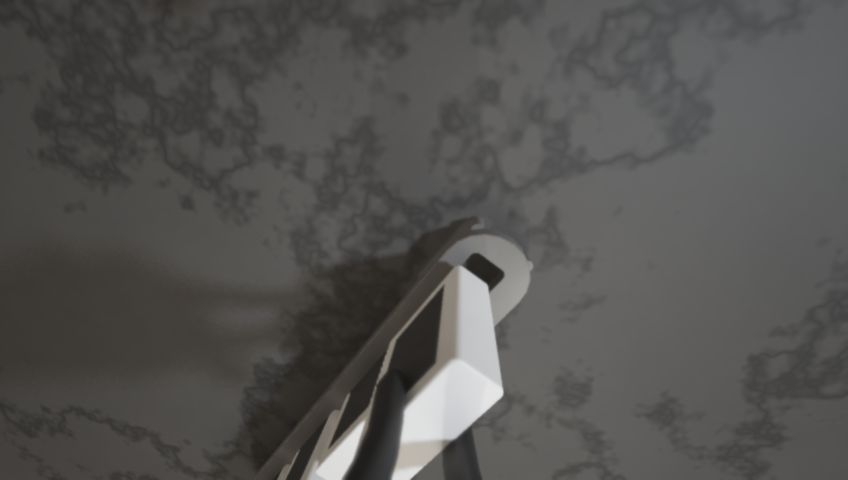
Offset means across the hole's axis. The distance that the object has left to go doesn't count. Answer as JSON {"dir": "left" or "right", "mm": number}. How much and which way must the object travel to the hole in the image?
{"dir": "right", "mm": 6.0}

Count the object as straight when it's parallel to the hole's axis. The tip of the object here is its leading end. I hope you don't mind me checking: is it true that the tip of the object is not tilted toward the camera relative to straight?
Yes

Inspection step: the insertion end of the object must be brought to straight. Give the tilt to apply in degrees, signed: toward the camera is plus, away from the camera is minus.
2°

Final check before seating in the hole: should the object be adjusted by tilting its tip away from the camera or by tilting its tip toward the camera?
It should be adjusted by tilting its tip 2° toward the camera.

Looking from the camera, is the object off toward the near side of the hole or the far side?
Far side

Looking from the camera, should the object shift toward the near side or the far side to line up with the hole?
Near side

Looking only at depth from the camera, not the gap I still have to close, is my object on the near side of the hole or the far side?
It's on the far side.
